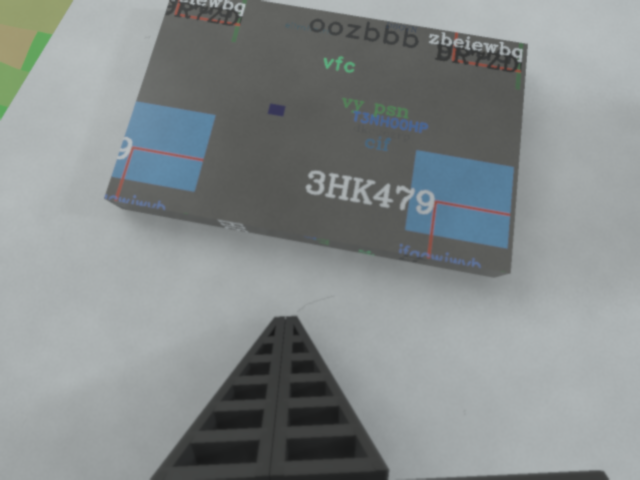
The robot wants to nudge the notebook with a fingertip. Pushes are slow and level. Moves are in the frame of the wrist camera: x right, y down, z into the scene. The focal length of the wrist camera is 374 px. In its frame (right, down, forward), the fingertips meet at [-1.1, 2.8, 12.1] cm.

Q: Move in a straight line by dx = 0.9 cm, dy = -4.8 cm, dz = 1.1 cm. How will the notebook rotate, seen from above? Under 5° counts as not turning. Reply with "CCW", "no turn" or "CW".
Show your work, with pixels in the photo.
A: The push goes from [286, 326] to [315, 183].
In the photo, it goes mostly up.
The center of mass is at [327, 125].
The push's line passes through the center of mass.
Pushing up, through the center of mass, slides it with almost no turn.
Answer: no turn

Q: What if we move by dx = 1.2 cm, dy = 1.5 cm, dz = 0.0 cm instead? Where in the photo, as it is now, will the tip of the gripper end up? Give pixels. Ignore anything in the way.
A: [322, 372]

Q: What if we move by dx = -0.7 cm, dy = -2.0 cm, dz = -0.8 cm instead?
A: [261, 264]

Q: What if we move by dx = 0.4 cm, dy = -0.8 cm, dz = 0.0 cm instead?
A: [300, 300]

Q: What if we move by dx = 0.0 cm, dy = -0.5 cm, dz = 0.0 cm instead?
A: [286, 311]
